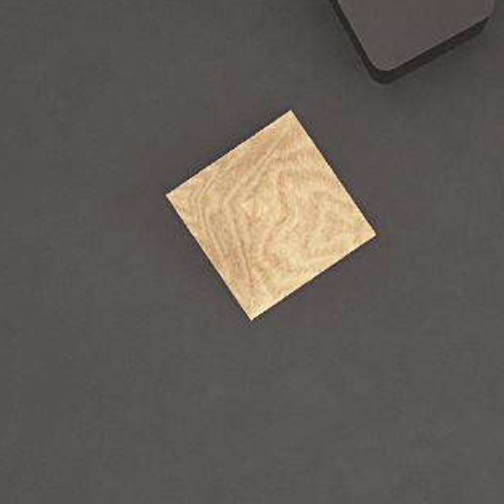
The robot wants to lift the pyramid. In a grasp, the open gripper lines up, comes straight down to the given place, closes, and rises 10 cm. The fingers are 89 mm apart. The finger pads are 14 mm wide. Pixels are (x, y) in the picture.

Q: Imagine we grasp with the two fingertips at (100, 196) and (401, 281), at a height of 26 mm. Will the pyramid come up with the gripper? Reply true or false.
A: false
